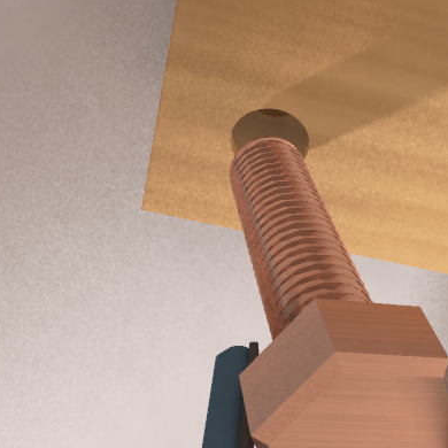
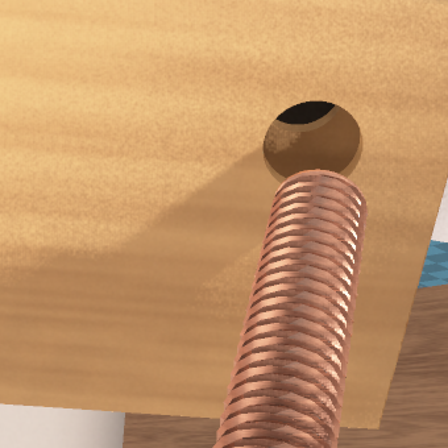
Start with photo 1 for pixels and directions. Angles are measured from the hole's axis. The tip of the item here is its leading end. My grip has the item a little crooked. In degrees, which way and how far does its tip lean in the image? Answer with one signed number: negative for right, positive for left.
12°

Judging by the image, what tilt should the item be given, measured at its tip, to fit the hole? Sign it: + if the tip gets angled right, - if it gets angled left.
12°

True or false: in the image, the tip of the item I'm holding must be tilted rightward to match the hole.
True

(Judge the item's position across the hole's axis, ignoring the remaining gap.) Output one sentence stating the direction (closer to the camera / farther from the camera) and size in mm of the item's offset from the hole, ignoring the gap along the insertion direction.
The item is 3 mm closer to the camera.

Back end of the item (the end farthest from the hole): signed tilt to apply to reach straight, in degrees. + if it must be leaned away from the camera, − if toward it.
11°

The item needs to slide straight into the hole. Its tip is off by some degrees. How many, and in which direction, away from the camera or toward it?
11 degrees, away from the camera.

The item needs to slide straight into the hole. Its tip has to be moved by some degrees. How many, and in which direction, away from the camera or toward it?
11 degrees, toward the camera.
